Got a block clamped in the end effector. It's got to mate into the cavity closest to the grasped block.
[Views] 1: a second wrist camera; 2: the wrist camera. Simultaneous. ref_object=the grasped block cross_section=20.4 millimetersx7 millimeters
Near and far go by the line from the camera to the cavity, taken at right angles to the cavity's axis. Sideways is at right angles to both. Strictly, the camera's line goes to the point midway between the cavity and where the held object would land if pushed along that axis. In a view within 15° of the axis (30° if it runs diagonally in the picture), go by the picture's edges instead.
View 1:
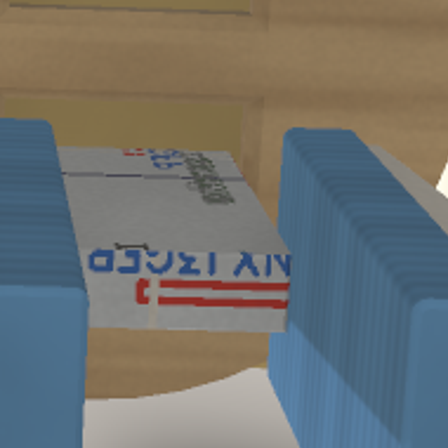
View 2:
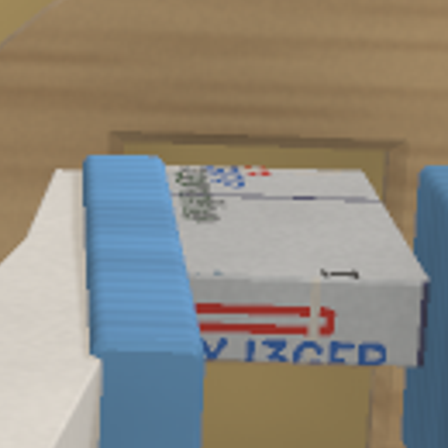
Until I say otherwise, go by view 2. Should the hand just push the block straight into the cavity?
Yes. It's lined up and straight, so guide it straight in.
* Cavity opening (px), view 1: (124, 161)
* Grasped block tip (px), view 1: (129, 179)
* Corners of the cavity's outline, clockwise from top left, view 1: (5, 101), (249, 109), (242, 221), (1, 213)
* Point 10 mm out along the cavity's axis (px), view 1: (135, 190)
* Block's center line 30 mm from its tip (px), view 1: (168, 284)
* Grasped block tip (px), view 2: (253, 202)
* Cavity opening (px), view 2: (255, 212)
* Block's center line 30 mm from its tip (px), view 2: (293, 313)
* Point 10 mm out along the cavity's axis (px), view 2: (267, 245)
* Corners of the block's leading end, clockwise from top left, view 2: (147, 163), (361, 170), (357, 241), (144, 234)
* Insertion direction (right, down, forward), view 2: [0.00, -0.16, 0.99]
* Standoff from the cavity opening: 2 mm
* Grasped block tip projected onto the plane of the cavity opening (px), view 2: (251, 197)
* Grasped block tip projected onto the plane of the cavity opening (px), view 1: (128, 175)
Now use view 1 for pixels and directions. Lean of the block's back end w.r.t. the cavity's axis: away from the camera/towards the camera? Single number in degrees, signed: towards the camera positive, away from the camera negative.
0
